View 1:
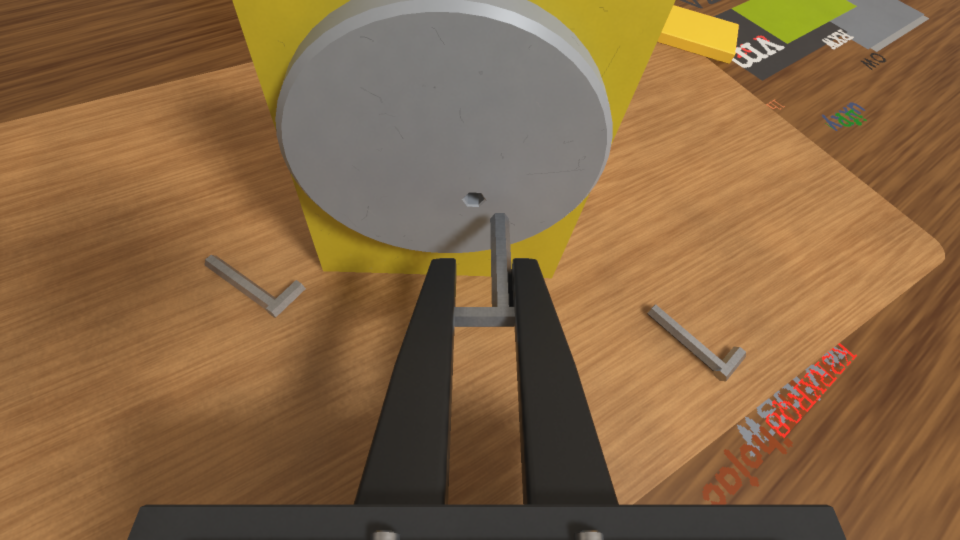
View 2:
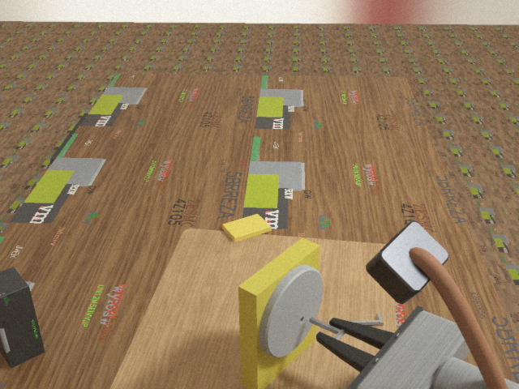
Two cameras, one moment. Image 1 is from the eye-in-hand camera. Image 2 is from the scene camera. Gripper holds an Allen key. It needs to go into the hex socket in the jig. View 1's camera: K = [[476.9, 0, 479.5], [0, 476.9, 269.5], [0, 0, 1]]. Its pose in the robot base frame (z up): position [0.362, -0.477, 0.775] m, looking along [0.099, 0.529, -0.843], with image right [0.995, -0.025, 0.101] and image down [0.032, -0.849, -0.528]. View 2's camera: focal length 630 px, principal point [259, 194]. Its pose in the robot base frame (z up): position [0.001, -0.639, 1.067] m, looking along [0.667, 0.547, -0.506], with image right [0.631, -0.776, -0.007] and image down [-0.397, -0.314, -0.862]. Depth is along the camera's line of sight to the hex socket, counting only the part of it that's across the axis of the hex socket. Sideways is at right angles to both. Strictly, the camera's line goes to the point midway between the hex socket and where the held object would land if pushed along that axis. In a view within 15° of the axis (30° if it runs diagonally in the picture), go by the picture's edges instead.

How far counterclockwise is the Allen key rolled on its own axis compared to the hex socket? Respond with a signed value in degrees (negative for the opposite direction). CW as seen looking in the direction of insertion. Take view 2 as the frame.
6

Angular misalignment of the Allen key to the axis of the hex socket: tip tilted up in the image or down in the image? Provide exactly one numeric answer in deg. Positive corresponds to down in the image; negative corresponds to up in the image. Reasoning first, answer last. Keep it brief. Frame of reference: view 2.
Tip at [310, 319]
30 mm back along its center line: [336, 331]
If it were straight, that would be at [337, 333]
The difference has a component of 1.5 px up in the image
At about 1.1 px/mm, that's 1.5 / 1.1 = 1.4 mm
Its back end leans asin(1.4 / 30) = 3° that way, so its tip points down in the image
=> 3

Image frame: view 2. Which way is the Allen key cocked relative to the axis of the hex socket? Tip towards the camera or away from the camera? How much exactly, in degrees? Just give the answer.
Away, 6°

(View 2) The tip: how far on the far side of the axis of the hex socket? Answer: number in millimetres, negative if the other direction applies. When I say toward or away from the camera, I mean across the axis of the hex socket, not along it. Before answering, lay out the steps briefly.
View 2: tip at [310, 319], hex socket at [301, 320]
View 1: tip at [499, 217], hex socket at [474, 199]
Let g be the gap along the axis, d the offset away from view 2's camera, and s the offset downward in view 2
s ≈ -4.2 mm
In view 2 it looks 7.2 mm out along the axis: 0.91 g + 0.42 d = 7.2
In view 1 it looks 7.5 mm across the axis (right is positive): 0.6 d - 0.8 s = 7.5
Solving: g = 4.7 mm, d = 6.9 mm
=> 6.9

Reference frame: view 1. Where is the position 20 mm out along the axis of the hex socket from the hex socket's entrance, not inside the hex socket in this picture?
[475, 255]

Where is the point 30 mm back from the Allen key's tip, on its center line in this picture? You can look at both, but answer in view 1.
[502, 300]

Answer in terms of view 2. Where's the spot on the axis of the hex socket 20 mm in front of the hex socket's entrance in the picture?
[319, 329]

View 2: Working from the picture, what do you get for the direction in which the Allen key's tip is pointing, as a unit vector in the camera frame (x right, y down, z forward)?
[-0.75, -0.24, 0.62]

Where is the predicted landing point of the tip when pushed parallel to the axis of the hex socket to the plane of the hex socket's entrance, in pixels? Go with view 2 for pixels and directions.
[306, 317]

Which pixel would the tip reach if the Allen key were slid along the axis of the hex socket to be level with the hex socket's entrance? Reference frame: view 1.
[498, 205]
